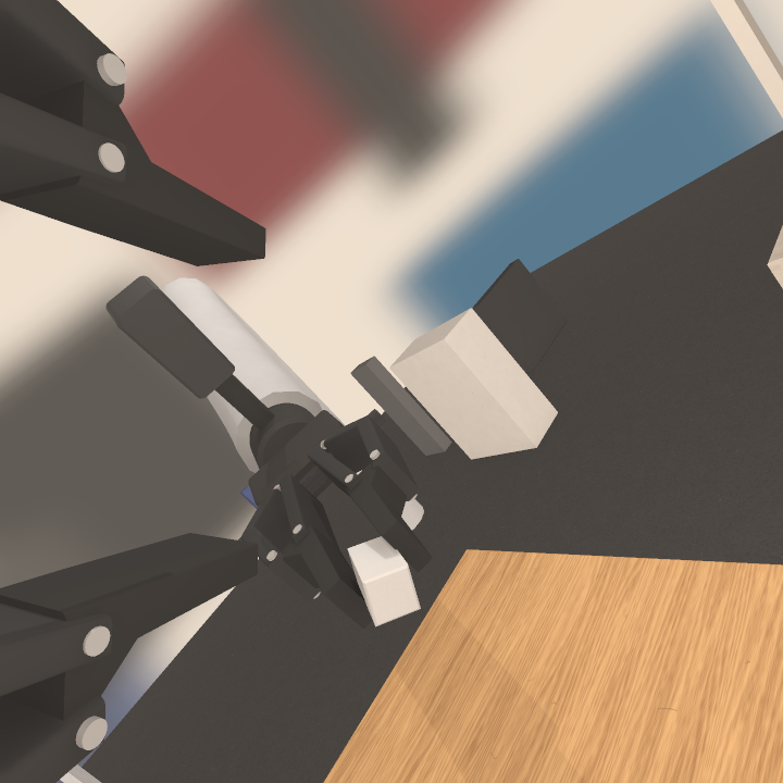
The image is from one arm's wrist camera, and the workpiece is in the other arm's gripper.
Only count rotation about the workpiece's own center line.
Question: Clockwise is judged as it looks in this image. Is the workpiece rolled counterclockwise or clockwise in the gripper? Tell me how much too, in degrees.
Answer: 26.7° clockwise

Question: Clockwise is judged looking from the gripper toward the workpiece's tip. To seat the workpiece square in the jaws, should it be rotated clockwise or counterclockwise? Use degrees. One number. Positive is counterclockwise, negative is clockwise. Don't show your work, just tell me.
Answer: -26.7

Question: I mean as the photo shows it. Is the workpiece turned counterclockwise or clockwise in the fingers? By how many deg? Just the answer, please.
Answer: 26.7° clockwise

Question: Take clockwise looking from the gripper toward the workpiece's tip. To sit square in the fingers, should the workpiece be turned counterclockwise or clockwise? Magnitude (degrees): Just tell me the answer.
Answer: 26.7° clockwise
